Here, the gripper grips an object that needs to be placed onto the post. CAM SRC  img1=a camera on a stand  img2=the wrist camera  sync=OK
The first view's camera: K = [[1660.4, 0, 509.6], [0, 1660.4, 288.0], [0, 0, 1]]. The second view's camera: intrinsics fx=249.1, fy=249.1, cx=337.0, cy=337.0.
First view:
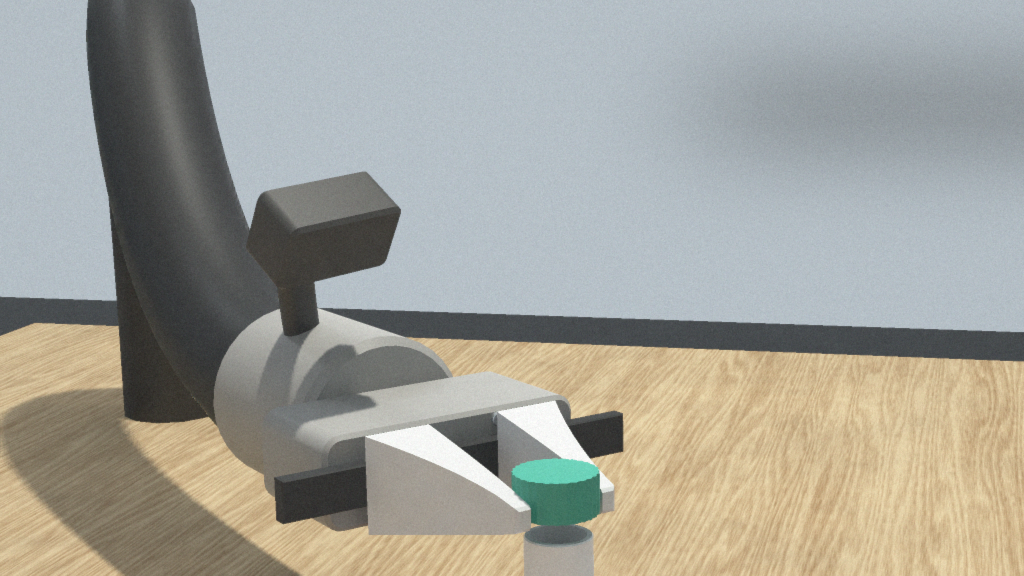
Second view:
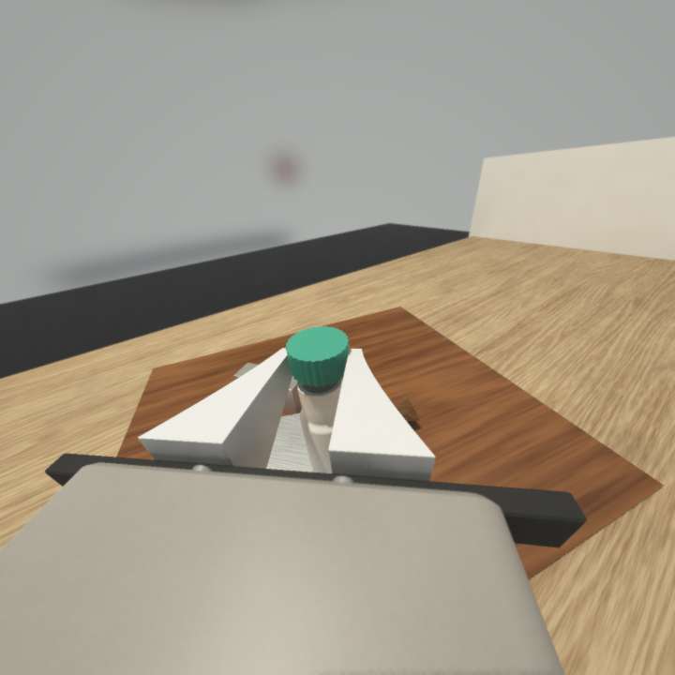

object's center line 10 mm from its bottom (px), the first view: [555, 480]
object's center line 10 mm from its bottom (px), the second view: [317, 347]
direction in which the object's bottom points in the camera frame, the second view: [0.08, 0.84, 0.54]
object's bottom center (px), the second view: [320, 365]
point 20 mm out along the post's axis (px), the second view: [314, 344]
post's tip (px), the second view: [319, 379]
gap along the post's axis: 7.7 mm
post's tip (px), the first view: [558, 534]
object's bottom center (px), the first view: [556, 511]
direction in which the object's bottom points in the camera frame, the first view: [0.02, 0.98, 0.18]
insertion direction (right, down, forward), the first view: [0.02, 0.98, 0.18]
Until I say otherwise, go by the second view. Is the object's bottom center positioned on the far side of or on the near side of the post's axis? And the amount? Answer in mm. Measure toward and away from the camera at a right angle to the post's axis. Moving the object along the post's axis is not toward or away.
far side, 0.4 mm
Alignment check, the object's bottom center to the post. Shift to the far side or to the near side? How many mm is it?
near side, 0.4 mm
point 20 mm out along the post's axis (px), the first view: [557, 471]
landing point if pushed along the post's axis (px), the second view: [322, 378]
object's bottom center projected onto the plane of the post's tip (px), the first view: [556, 535]
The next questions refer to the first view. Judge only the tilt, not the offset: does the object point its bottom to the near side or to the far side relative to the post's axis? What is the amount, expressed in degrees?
near side, 0.1°
